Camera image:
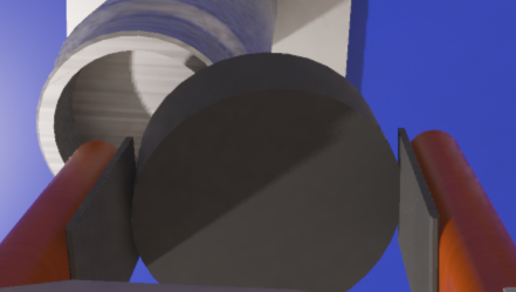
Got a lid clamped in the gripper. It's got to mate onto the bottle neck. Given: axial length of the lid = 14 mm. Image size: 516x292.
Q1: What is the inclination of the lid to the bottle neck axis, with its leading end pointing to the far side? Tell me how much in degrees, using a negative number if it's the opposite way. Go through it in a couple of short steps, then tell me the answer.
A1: Leading end at [262, 163]
10 mm back along its center line: [268, 198]
If it were straight, that would be at [258, 193]
The difference has a component of 2.6 px to the far side
At about 5.88 px/mm, that's 2.6 / 5.88 = 0.4 mm
Its tail end leans asin(0.4 / 10) = 2° that way, so its leading end points to the near side
=> -2
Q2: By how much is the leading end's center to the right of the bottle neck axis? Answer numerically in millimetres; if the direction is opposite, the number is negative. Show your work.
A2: Leading end at [262, 163], bottle neck at [138, 131]
Gap along the axis ≈ 3.9 mm
Pushed straight on, it lands at [263, 153]
Its miss has a component of 125.5 px right
Scale that way ≈ 5.78 px/mm
Offset = 125.5 / 5.78 = 21.7 mm
=> +21.7
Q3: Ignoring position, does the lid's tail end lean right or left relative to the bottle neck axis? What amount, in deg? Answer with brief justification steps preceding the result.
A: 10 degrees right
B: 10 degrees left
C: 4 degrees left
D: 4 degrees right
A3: Leading end at [262, 163]
10 mm back along its center line: [268, 198]
If it were straight, that would be at [258, 193]
The difference has a component of 11.5 px right
At about 6.39 px/mm, that's 11.5 / 6.39 = 1.8 mm
Its tail end leans asin(1.8 / 10) = 10° that way, so its leading end points left
=> A
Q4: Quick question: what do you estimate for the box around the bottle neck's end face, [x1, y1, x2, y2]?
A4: [39, 36, 237, 220]
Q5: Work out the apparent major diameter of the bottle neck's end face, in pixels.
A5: 200 px
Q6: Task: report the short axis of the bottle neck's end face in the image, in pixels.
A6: 181 px
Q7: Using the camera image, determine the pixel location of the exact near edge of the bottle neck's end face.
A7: [166, 41]
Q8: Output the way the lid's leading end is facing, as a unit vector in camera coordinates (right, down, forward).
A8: [-0.17, -0.34, 0.93]
